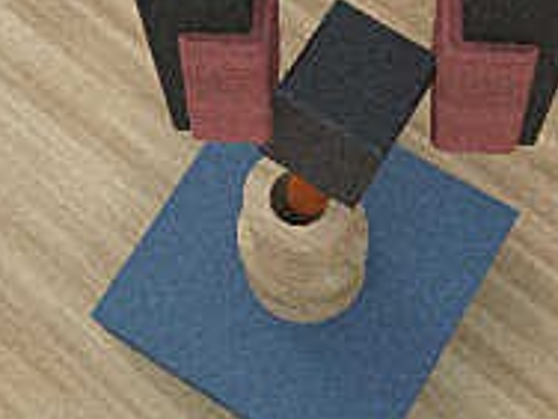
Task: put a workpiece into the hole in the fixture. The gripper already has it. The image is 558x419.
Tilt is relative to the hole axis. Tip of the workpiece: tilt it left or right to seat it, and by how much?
Right by 8.2°
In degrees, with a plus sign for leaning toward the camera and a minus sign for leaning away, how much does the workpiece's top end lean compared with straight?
+1.7°
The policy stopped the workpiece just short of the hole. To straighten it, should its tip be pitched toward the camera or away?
Its tip should be pitched toward the camera.
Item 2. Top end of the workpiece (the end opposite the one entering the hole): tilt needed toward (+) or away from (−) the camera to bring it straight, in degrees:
-1.7°
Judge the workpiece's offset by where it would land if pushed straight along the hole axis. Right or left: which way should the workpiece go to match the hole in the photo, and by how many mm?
Left, 1 mm
